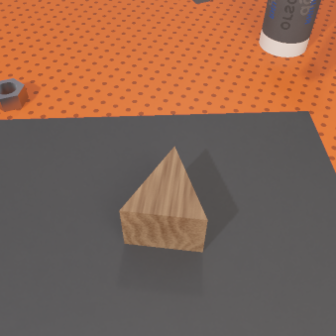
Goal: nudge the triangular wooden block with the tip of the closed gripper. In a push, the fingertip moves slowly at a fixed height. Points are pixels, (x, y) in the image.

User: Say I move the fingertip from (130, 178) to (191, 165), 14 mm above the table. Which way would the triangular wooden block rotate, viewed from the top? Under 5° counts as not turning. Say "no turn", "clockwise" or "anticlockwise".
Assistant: clockwise

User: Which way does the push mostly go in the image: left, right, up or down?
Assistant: right
